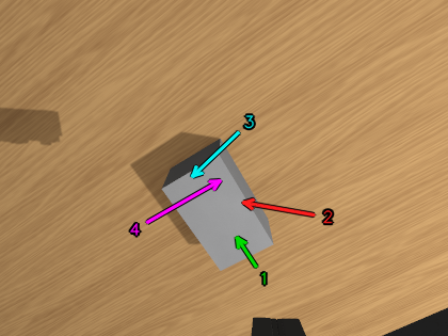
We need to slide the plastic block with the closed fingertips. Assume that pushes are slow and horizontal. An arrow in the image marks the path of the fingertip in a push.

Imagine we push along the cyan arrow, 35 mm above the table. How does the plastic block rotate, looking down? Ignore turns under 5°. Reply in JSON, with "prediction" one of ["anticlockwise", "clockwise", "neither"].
{"prediction": "anticlockwise"}
